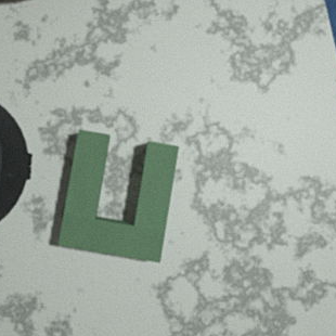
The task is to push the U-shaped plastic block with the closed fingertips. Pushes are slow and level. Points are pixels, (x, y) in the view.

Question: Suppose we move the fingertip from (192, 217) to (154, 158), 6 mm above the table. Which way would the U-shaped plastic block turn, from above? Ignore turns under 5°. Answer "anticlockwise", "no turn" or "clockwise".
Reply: anticlockwise
